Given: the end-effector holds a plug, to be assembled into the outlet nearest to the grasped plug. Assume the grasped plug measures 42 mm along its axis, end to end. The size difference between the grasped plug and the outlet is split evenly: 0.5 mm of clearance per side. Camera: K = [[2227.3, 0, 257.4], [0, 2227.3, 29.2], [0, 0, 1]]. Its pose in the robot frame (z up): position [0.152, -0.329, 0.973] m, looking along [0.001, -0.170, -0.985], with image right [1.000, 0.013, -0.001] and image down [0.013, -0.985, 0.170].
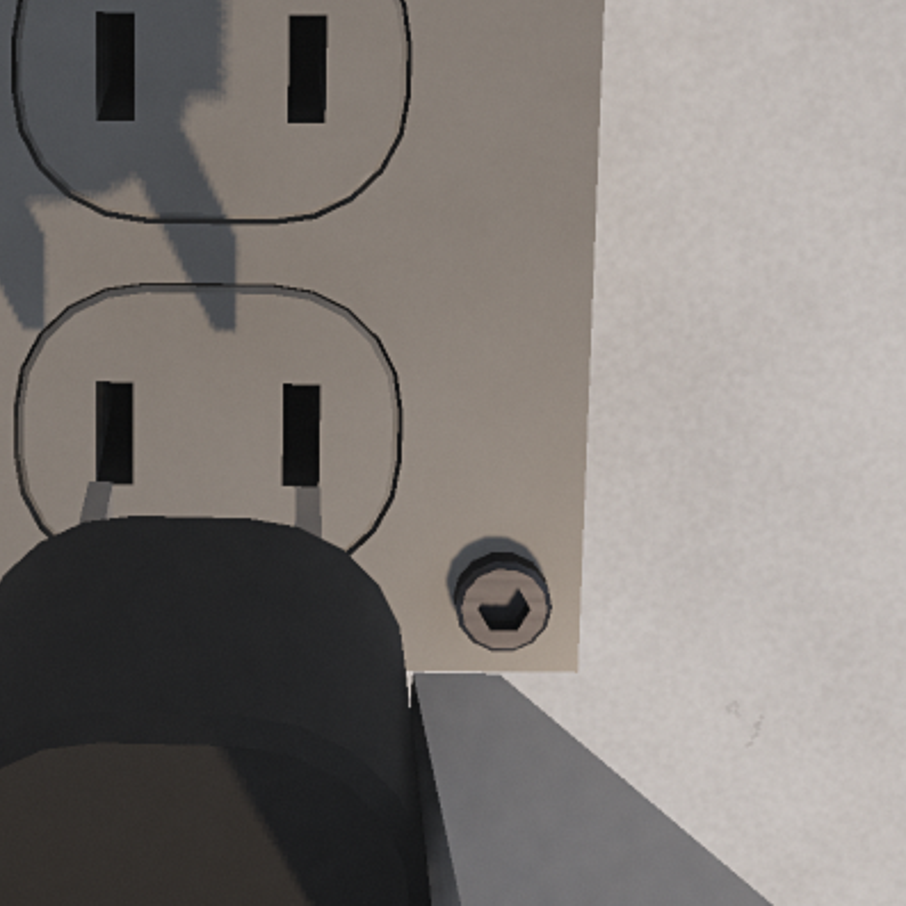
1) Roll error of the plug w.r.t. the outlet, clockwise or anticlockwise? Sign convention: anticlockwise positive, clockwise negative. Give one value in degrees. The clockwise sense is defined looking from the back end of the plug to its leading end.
0
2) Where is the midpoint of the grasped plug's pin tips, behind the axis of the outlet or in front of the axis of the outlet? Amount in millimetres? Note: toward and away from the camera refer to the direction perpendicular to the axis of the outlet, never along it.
behind, 0.9 mm
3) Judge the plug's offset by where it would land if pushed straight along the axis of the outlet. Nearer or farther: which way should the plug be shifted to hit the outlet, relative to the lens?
Nearer
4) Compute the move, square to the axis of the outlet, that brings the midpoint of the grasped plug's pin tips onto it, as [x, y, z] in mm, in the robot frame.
[-0.1, 0.9, 0.0]
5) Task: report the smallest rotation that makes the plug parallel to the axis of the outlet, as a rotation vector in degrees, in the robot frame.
[-1, 1, 0]
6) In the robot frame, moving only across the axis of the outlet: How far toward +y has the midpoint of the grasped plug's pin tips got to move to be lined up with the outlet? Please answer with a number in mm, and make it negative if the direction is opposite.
0.9
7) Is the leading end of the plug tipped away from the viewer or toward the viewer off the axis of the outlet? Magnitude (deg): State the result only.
toward, 1°
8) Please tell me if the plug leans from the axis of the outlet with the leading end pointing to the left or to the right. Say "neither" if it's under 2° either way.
neither
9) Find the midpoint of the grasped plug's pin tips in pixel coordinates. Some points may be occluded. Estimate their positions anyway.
[203, 530]
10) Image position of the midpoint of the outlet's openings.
[208, 434]
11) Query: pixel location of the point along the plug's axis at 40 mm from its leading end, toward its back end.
[168, 895]
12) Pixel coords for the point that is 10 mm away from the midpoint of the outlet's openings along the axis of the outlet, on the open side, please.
[204, 489]
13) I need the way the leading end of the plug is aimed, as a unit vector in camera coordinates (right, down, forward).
[0.01, -0.18, 0.98]
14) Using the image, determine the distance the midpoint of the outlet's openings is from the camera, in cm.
15.4 cm
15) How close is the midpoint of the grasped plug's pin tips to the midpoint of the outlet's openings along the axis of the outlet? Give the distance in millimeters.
14.6 mm
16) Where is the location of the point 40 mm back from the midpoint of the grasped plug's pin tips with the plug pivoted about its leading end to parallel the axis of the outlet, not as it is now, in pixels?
[181, 886]
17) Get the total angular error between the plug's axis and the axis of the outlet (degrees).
1°
